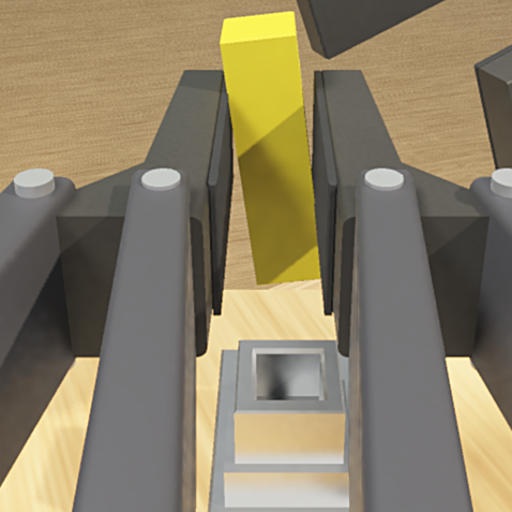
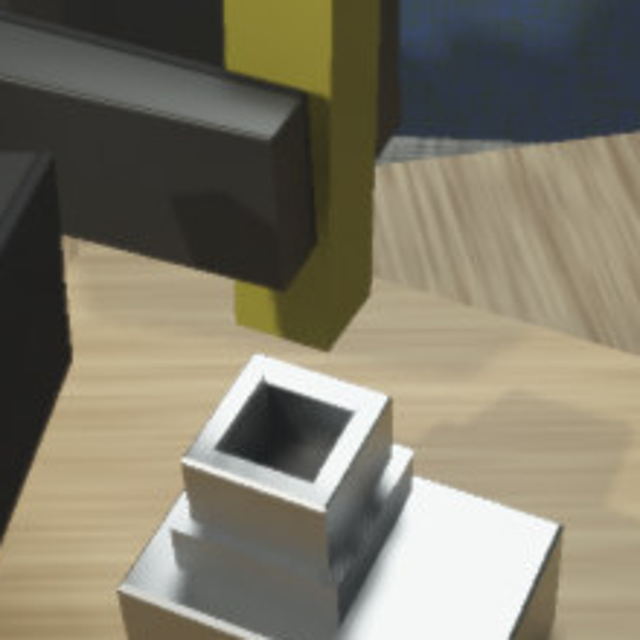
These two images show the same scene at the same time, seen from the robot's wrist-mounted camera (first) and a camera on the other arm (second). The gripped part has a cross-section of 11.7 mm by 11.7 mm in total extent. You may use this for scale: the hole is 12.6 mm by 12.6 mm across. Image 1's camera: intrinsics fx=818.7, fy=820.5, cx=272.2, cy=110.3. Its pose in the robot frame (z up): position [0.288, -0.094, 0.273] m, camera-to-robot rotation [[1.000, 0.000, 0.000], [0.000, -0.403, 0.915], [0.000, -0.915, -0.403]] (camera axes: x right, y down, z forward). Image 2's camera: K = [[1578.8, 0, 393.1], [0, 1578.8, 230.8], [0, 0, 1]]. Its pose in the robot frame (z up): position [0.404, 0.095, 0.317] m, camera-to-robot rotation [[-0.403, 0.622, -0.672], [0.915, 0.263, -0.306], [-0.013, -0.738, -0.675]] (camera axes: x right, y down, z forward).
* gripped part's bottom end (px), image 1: (289, 263)
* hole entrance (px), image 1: (288, 373)
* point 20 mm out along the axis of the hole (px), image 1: (289, 285)
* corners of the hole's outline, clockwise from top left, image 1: (256, 350), (320, 350), (324, 397), (254, 397)
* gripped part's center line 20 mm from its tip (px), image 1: (276, 167)
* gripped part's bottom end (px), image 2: (304, 310)
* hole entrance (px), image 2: (287, 426)
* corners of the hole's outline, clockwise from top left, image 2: (266, 377), (354, 406), (311, 478), (219, 447)
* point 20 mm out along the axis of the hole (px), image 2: (277, 315)
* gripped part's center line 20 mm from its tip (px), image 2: (304, 167)
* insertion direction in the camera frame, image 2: [0.01, 0.74, 0.67]
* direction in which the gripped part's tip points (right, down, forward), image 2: [-0.03, 0.81, 0.59]
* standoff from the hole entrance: 22 mm
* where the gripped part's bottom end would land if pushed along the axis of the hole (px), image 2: (313, 435)
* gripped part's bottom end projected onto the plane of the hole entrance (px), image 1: (288, 360)
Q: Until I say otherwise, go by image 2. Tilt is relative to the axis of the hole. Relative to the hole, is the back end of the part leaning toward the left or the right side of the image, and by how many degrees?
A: Toward the right side, 3 degrees
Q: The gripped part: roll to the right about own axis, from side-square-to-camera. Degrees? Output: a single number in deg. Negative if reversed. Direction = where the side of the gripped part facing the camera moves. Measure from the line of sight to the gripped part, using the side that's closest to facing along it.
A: -26
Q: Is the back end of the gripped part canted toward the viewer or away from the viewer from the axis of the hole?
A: away
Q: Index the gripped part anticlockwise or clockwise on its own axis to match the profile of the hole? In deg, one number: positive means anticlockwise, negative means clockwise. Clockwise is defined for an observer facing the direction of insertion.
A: 0
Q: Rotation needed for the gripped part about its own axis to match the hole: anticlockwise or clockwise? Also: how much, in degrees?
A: 0 degrees
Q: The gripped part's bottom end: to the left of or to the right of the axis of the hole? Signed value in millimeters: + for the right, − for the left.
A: 3
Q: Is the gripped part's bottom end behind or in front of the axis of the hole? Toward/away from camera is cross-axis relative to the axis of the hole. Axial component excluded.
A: in front
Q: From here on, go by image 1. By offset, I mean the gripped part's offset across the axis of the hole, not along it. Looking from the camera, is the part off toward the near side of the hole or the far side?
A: Far side
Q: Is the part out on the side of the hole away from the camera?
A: Yes
